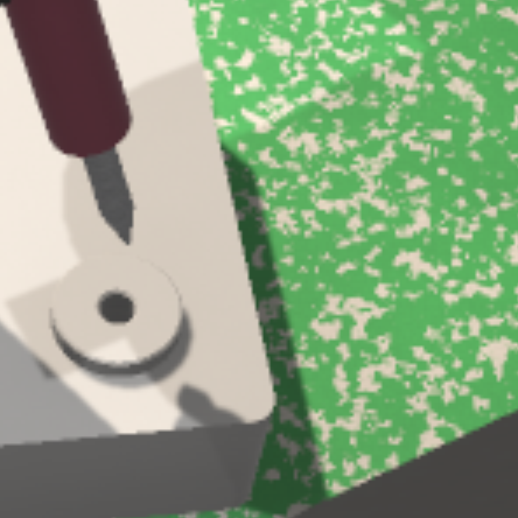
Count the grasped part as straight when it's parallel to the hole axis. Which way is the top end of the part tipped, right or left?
It's tipped left.
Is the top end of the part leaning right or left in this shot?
Left.
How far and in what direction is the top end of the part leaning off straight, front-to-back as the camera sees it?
8° away from the camera
